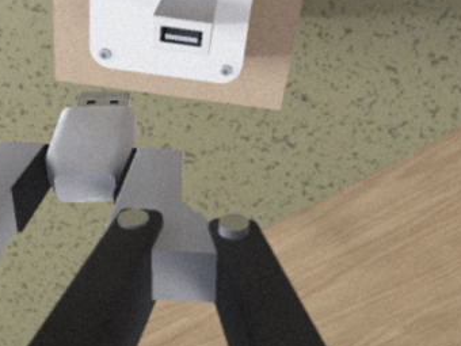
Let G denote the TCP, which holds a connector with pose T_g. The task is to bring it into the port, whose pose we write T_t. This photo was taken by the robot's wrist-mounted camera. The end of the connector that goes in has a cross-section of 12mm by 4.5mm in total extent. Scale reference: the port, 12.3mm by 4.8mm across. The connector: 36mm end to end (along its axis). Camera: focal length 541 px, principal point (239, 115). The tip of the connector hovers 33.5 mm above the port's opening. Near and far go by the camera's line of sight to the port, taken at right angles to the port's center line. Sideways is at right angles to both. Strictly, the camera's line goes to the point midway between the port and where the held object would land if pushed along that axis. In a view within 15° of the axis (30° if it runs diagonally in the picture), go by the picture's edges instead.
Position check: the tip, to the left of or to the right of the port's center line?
left
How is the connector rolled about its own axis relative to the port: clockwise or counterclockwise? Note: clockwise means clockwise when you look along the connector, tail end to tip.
counterclockwise
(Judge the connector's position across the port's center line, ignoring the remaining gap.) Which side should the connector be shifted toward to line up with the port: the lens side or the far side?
the lens side
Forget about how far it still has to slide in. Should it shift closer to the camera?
Yes
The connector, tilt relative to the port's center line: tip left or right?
left
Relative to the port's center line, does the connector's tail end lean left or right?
right
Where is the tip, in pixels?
(106, 99)
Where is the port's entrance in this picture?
(181, 36)
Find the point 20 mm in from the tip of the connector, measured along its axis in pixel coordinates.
(96, 142)
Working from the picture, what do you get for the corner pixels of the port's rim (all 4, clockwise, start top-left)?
(161, 25), (202, 31), (200, 46), (159, 41)
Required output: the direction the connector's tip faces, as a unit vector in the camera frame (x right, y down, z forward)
[-0.11, -0.49, 0.86]
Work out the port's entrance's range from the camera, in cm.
16.3 cm
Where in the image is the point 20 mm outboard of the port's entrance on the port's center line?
(172, 63)
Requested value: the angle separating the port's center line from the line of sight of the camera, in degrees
22
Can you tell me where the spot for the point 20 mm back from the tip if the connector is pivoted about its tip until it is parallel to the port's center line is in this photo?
(84, 141)
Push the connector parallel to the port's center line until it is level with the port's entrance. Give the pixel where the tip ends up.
(132, 48)
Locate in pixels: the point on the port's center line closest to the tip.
(165, 85)
